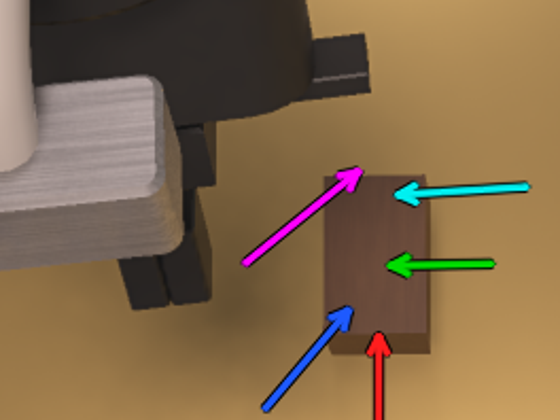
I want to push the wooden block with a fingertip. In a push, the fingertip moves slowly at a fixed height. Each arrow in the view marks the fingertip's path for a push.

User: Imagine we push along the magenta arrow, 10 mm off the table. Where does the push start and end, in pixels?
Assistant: From (245, 262) to (357, 171)

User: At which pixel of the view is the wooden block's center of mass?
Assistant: (378, 266)

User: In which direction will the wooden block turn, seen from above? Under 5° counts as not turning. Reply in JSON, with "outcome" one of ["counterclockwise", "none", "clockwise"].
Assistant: {"outcome": "clockwise"}
